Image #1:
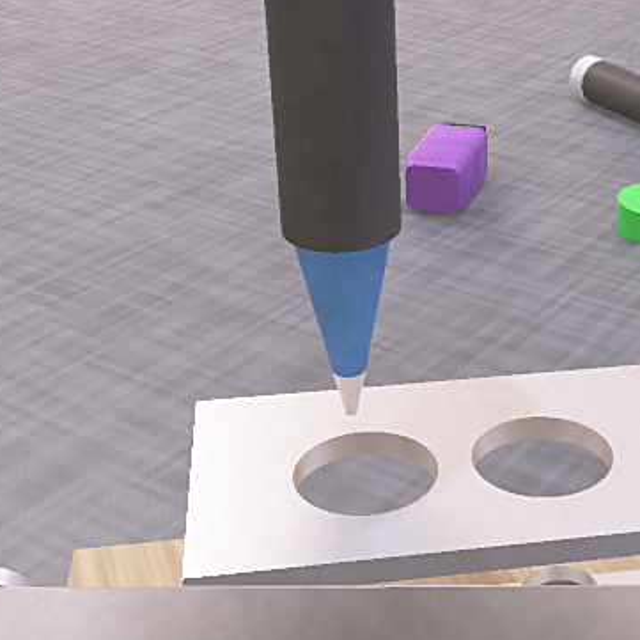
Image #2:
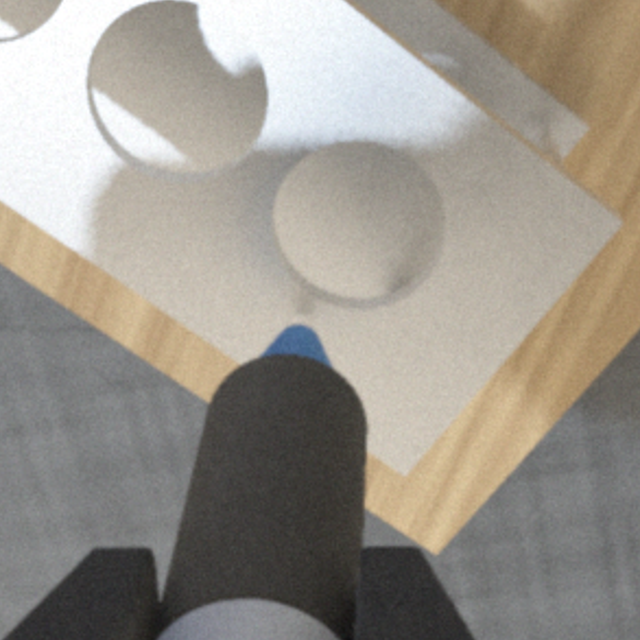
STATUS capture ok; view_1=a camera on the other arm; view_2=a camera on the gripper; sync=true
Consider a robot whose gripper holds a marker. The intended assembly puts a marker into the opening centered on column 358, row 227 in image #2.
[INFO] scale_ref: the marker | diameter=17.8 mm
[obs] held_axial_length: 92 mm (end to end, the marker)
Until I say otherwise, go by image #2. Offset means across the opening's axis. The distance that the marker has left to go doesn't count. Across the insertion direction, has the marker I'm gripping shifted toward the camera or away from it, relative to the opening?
It has shifted away from the camera.

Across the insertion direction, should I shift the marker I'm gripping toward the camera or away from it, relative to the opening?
I should shift it toward the camera.

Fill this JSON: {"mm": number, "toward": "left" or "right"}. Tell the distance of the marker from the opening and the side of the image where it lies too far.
{"mm": 6, "toward": "left"}

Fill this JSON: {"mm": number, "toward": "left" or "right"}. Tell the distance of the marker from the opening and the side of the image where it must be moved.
{"mm": 6, "toward": "right"}
